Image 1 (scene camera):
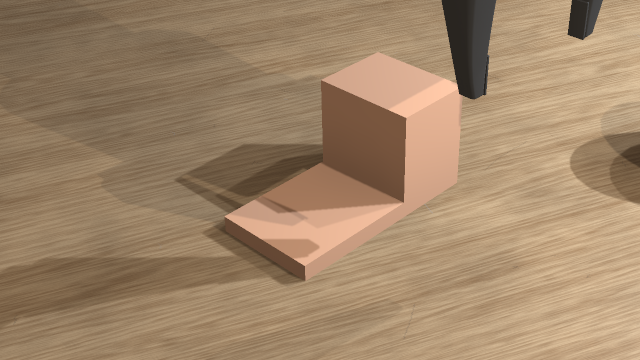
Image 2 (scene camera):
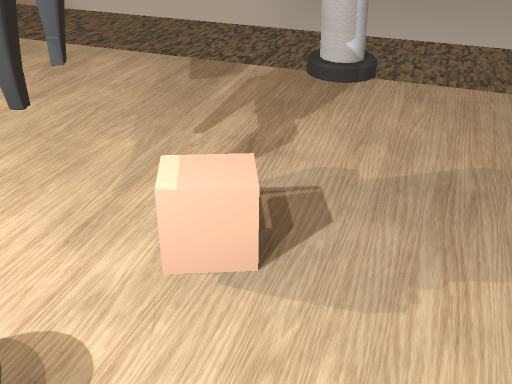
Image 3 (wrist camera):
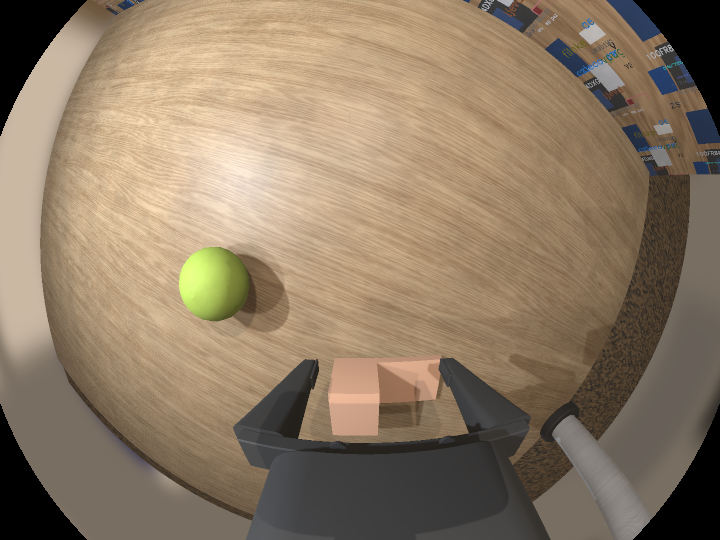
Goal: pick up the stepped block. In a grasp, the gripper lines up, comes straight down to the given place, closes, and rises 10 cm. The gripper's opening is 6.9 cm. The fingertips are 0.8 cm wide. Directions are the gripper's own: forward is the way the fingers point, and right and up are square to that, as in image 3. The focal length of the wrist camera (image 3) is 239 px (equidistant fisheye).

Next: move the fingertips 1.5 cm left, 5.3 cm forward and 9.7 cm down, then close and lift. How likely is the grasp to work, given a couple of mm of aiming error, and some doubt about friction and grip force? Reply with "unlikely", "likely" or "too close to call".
likely

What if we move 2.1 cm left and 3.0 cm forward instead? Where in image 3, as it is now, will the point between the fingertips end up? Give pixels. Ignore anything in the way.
(345, 341)

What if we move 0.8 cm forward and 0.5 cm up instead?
(379, 351)
